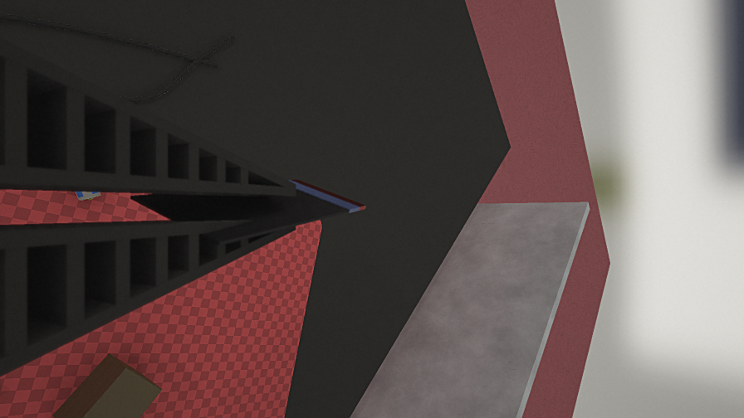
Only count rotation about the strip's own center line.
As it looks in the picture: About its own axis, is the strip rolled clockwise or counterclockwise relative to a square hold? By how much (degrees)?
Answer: clockwise, 19°

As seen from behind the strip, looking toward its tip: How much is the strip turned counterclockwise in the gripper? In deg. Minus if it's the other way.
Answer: -19

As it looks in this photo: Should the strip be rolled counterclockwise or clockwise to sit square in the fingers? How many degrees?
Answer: counterclockwise, 19°
